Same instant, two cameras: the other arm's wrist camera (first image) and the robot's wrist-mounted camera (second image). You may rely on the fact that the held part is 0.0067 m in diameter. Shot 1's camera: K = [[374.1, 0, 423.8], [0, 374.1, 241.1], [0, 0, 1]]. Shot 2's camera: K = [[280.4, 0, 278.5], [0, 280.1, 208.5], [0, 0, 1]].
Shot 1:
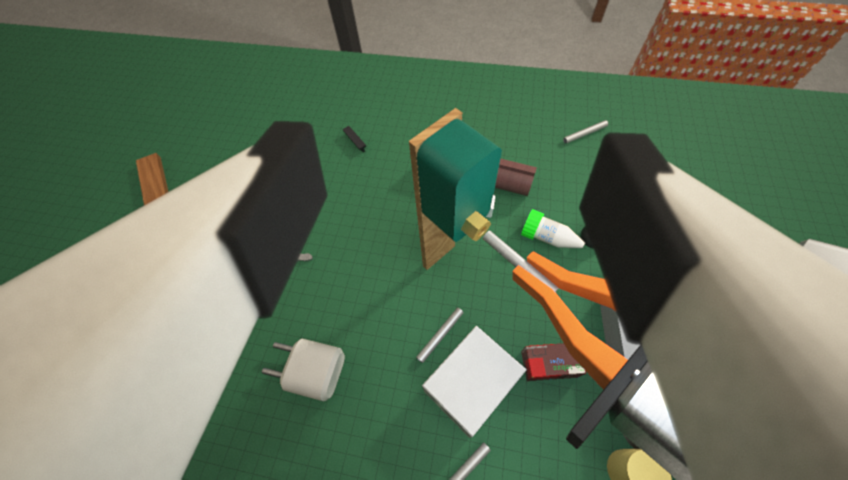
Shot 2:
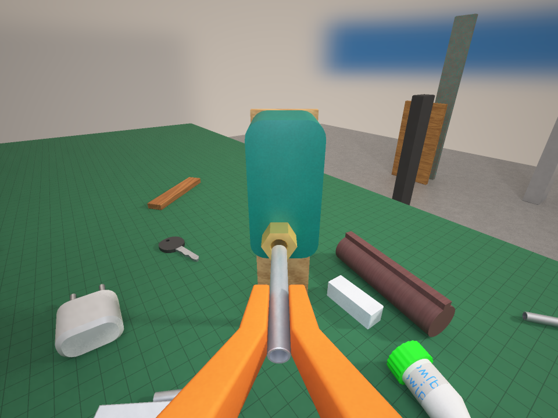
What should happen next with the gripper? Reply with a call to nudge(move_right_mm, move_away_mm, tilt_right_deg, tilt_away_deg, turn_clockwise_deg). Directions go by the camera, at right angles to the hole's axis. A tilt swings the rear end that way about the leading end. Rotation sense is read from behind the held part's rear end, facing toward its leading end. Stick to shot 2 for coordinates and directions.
nudge(0.0, 0.1, 0, 0, 0)
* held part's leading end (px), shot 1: (486, 235)
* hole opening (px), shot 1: (482, 231)
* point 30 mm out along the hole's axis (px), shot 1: (521, 264)
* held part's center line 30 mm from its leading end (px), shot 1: (526, 268)
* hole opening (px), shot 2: (279, 246)
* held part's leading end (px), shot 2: (279, 251)
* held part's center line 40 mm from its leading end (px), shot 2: (278, 327)
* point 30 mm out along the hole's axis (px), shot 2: (279, 295)
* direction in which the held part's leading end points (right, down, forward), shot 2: [0.00, -0.45, 0.89]
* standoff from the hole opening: 3.6 mm
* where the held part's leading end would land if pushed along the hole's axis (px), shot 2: (279, 246)
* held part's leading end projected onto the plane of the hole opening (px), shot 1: (482, 231)
